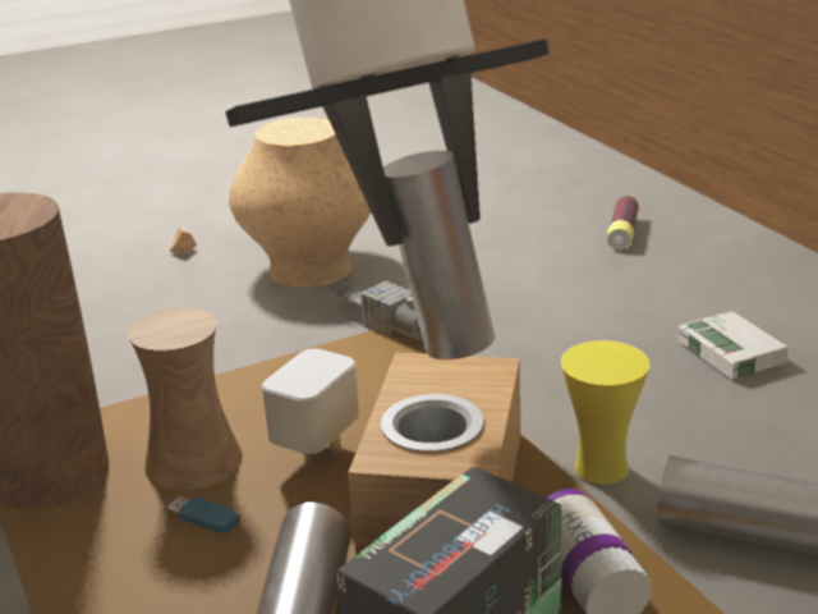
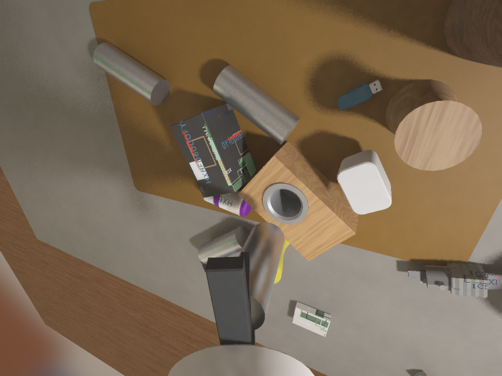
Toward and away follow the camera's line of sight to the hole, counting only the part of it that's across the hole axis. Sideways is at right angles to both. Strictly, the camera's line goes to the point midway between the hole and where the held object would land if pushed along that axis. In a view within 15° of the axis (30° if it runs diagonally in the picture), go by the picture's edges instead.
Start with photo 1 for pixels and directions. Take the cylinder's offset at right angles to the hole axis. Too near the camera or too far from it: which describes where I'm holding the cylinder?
Too far from it.
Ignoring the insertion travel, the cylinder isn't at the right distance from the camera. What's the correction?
Bring it closer to the camera.
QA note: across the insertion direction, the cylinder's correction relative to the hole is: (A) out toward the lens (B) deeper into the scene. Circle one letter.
A
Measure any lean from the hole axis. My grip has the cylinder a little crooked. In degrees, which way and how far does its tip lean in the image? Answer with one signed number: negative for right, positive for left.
-11°
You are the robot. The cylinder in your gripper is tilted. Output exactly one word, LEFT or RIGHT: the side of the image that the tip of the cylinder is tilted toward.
RIGHT
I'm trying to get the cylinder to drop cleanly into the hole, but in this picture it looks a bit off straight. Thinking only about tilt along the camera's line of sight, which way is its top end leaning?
Away from the camera
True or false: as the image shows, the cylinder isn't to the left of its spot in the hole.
True
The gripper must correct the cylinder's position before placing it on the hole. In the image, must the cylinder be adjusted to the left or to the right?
To the left
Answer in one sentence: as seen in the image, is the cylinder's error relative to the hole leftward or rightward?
Its error is rightward.
